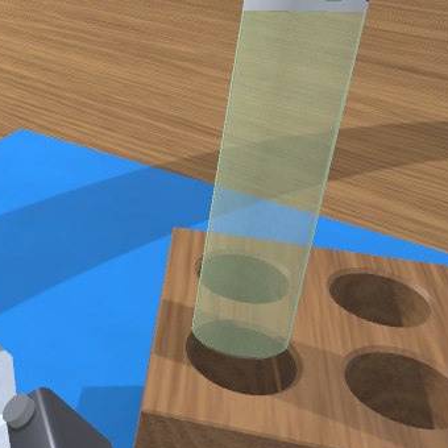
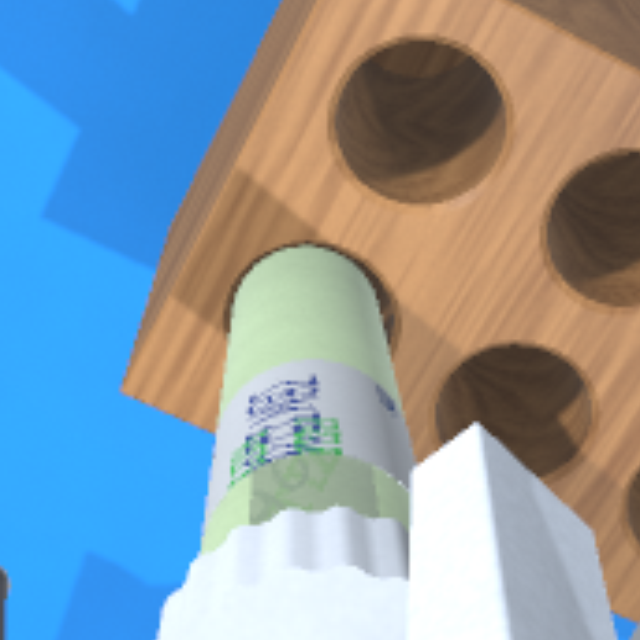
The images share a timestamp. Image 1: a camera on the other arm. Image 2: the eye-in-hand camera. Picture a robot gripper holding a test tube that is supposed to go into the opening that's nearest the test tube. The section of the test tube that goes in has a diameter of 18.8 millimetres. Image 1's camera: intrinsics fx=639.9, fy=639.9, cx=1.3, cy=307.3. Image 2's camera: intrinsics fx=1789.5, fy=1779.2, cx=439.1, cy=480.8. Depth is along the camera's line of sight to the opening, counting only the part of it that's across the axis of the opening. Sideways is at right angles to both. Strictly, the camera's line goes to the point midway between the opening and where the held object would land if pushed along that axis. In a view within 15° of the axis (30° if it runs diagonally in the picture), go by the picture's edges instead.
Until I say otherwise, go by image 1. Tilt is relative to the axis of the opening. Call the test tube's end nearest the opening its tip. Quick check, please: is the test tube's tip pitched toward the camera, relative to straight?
Yes
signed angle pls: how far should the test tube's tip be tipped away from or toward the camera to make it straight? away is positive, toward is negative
+12°
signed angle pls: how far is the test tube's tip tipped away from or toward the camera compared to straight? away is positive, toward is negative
-12°
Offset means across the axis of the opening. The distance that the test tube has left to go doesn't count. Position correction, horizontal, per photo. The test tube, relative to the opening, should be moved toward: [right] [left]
Right
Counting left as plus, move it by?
-1.9 mm
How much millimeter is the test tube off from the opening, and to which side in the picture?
1.9 mm to the left
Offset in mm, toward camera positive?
-1.4 mm
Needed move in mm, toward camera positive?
1.4 mm
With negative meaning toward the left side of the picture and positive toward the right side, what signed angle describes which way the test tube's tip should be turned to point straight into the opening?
-4°
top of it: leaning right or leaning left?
left
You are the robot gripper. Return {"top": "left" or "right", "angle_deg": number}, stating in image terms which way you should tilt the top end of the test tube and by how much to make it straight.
{"top": "right", "angle_deg": 4}
